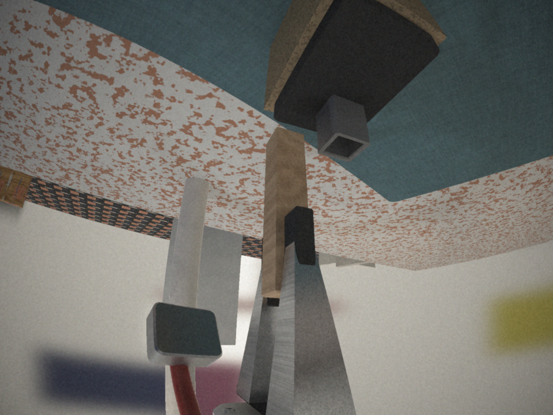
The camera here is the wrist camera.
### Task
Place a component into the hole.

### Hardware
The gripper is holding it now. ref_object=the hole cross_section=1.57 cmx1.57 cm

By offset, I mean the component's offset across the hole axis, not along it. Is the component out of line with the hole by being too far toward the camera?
Yes
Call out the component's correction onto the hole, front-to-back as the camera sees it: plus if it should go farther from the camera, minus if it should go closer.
+11.8 mm
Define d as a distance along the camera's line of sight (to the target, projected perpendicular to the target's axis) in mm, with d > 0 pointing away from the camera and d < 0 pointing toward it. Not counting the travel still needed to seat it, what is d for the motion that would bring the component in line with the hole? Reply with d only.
11.8
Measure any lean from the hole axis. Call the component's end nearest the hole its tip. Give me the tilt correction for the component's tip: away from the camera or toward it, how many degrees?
Toward the camera, 5.4°
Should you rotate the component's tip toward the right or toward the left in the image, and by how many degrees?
Toward the right, 2.8°
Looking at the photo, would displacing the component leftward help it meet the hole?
No
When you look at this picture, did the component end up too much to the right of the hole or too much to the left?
left
